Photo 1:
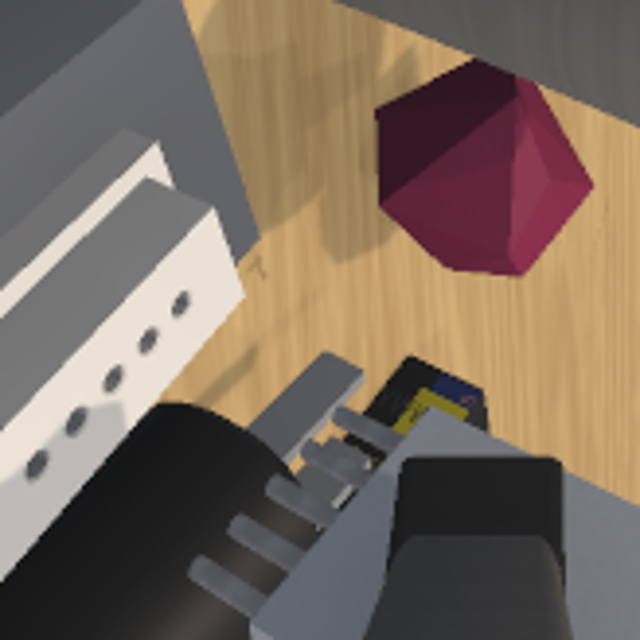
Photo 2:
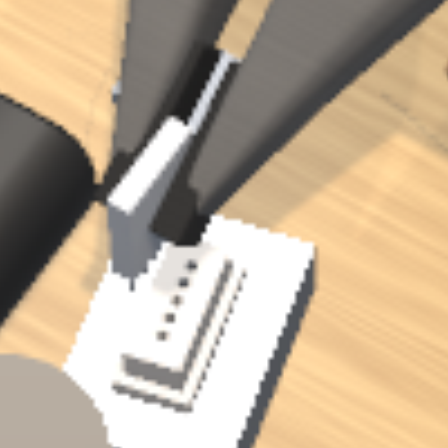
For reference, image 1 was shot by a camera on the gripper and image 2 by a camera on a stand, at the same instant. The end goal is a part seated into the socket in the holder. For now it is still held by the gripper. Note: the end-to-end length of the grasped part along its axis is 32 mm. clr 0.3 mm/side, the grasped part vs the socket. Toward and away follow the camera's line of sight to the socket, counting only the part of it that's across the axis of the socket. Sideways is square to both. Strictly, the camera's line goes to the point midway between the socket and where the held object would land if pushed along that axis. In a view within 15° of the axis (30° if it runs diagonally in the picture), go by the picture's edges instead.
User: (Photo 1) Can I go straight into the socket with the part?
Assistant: No. Twist the part 12.7° counterclockwise, as seen from its back end. Move the part 1 mm up in the image and 3 mm toward the camera. Then guide it straight in.
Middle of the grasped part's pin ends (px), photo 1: (272, 485)
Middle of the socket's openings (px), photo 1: (115, 379)
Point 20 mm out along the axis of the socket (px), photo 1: (318, 499)
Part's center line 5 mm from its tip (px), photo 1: (326, 516)
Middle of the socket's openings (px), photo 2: (176, 300)
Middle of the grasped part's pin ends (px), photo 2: (155, 256)
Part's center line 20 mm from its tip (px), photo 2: (152, 199)
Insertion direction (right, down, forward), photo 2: [-0.03, 0.64, 0.77]
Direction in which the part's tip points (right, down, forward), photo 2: [-0.05, 0.63, 0.78]
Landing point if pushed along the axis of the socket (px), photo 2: (159, 297)
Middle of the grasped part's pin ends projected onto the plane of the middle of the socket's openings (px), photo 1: (130, 401)
